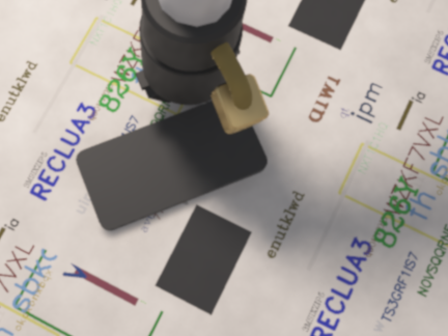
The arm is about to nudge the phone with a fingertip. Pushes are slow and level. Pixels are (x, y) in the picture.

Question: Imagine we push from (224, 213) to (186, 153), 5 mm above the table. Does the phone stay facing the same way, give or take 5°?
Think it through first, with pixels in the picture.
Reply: In the picture, it goes mostly up.
The center of mass is at (171, 161).
The push's line passes right of the center of mass.
Pushing up, right of the center of mass, turns it counterclockwise.
Answer: No
